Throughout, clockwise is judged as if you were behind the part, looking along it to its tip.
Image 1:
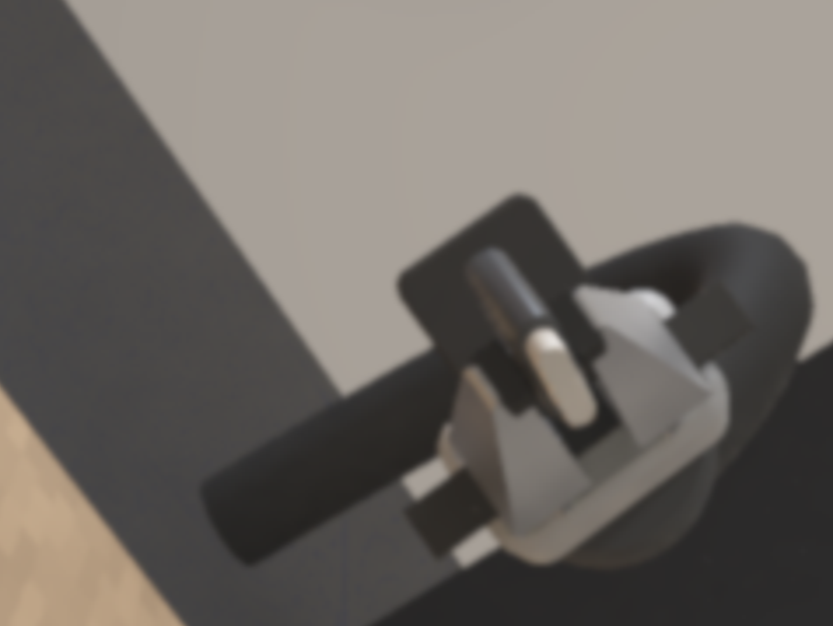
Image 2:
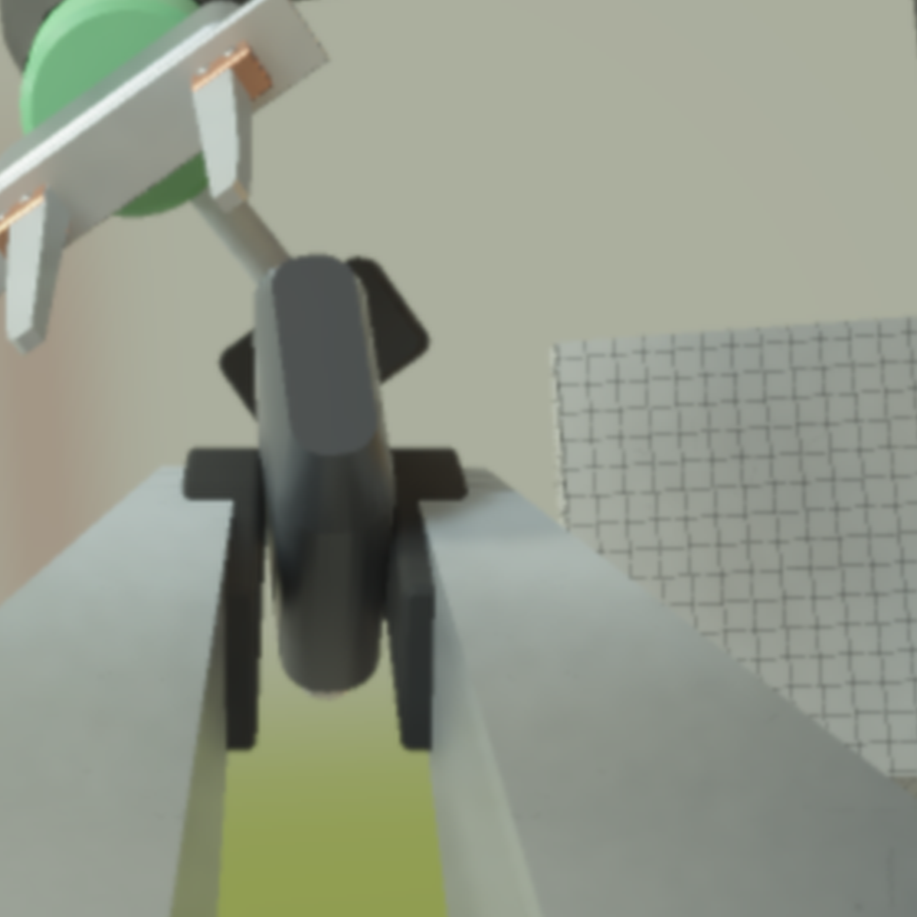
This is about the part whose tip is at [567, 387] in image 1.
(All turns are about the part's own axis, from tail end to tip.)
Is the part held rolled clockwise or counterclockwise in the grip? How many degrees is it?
Counterclockwise, 6°
